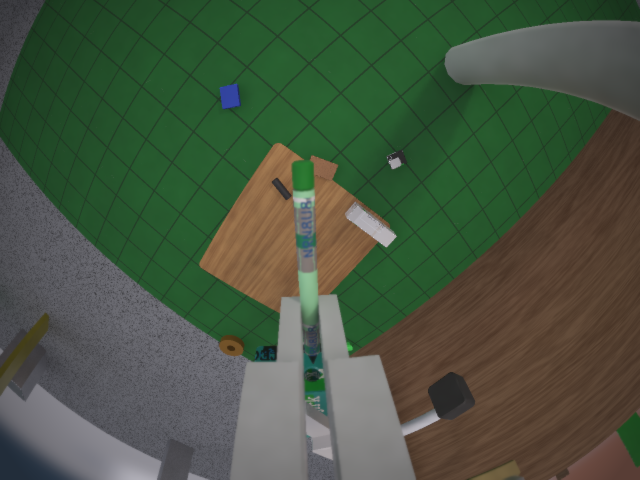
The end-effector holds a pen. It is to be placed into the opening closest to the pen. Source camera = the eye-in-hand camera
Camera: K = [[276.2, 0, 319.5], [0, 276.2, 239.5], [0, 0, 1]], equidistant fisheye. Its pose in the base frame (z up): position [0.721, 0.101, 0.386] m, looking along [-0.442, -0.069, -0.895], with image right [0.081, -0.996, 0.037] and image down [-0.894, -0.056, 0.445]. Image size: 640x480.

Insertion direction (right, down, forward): [0.02, 0.86, 0.51]
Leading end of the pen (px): (313, 363)
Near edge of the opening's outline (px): (312, 380)
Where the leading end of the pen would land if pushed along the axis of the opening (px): (313, 372)

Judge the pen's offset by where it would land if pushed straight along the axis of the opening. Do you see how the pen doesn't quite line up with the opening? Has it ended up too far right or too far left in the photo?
It's ended up too far right.

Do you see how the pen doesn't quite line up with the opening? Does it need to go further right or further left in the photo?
It needs to go further left.
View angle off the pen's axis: 40°
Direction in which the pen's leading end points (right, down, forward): [0.02, 0.91, 0.41]
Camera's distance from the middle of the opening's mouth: 17.5 cm

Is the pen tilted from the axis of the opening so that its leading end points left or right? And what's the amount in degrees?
0°

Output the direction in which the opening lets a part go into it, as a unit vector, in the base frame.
[-0.99, -0.10, -0.07]
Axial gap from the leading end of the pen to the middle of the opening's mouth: 10.3 mm
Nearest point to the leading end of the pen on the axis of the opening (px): (311, 365)

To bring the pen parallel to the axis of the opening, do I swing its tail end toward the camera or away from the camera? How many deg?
Toward, 6°

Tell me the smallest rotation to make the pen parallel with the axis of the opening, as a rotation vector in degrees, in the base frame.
[1, -6, 0]
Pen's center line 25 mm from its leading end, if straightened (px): (311, 337)
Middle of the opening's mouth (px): (312, 374)

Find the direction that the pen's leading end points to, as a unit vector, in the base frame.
[-0.99, -0.10, 0.04]
